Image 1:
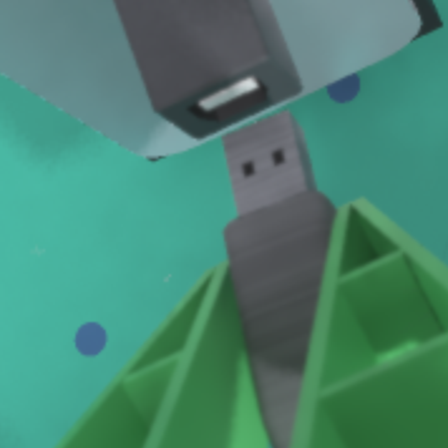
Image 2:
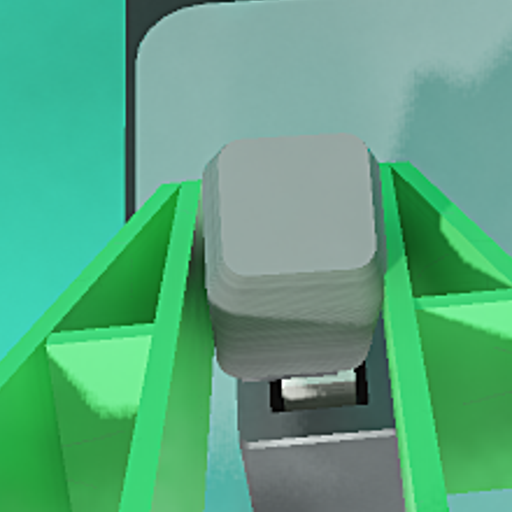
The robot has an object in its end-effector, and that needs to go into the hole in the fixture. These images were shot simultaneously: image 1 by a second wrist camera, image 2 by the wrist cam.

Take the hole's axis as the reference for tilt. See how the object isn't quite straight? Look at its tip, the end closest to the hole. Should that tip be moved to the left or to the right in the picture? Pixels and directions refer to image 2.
Right
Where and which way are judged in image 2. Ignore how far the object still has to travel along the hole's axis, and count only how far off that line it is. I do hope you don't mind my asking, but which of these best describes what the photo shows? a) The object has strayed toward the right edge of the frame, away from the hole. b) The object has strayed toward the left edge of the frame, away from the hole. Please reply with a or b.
b
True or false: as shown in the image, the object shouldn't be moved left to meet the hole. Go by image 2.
True
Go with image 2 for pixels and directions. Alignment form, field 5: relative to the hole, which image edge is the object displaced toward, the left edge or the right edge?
Left edge
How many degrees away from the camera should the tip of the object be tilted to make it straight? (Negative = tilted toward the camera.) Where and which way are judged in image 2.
-17.4°
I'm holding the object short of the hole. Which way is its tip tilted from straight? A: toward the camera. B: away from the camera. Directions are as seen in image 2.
B
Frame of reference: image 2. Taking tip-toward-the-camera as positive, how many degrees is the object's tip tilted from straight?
-17.4 degrees
